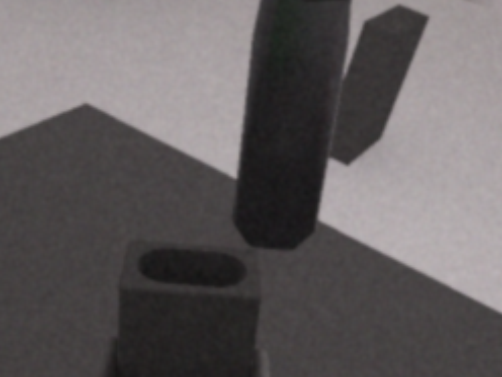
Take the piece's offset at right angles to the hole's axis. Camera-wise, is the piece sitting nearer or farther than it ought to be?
nearer

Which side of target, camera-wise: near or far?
Near.

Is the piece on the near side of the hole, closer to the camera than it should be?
Yes

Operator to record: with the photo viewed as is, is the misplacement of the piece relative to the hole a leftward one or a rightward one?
Rightward

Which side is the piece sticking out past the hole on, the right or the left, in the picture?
right
